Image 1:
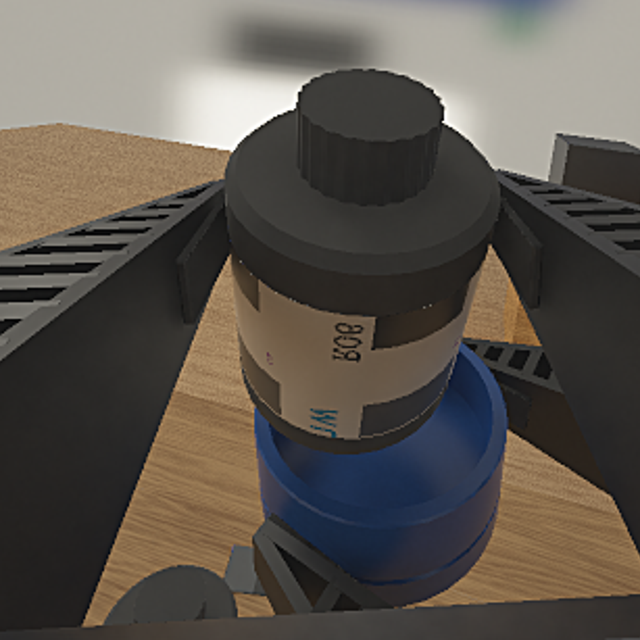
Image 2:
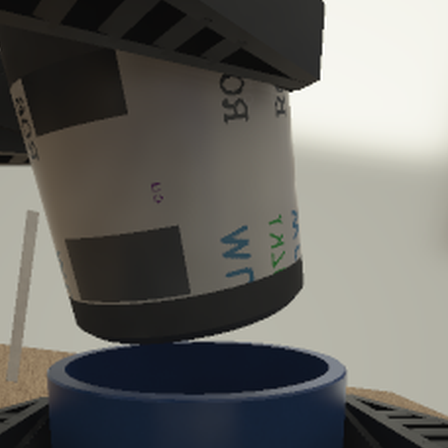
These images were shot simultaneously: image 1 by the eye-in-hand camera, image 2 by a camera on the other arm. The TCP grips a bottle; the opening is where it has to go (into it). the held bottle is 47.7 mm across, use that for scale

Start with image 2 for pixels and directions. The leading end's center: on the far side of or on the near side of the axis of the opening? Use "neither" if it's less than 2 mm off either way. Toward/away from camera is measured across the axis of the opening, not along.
Far side
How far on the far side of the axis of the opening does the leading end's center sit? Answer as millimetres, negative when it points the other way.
8.3
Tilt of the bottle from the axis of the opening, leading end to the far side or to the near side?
Far side
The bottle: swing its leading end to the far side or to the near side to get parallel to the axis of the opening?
Near side
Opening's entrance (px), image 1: (380, 396)
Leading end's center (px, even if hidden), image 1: (346, 348)
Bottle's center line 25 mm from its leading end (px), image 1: (354, 274)
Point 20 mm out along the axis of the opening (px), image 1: (380, 325)
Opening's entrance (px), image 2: (197, 361)
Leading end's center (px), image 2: (190, 304)
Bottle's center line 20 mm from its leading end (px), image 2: (172, 207)
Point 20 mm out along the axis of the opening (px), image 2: (196, 259)
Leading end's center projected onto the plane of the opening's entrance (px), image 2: (190, 354)
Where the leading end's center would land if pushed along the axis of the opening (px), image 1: (347, 385)
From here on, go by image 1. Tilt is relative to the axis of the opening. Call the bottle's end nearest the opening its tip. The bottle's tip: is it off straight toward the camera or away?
Away, by 14°.
